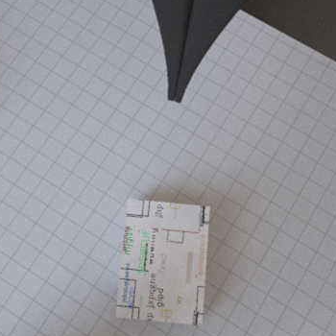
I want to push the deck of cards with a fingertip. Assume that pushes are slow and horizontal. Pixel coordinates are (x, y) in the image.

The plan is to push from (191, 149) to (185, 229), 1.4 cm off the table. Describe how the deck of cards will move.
It slides, and turns clockwise by about 10° (seen from above).
